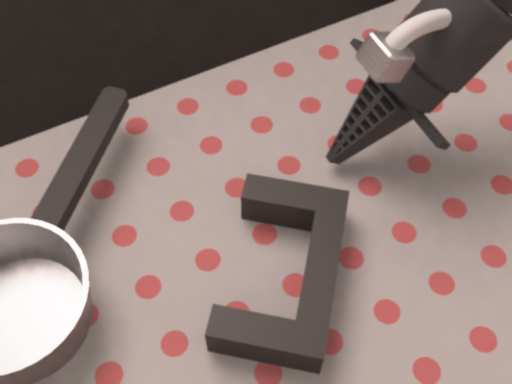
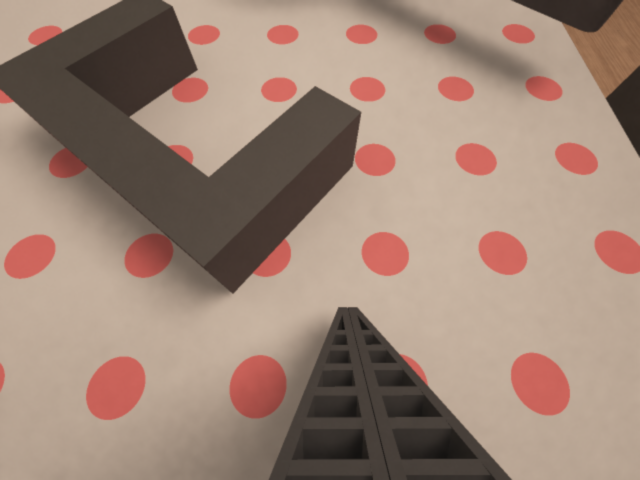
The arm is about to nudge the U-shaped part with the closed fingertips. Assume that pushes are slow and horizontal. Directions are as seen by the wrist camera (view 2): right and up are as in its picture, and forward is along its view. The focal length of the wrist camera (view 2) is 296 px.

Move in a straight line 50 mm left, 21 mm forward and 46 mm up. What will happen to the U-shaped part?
It slides along with almost no turn.
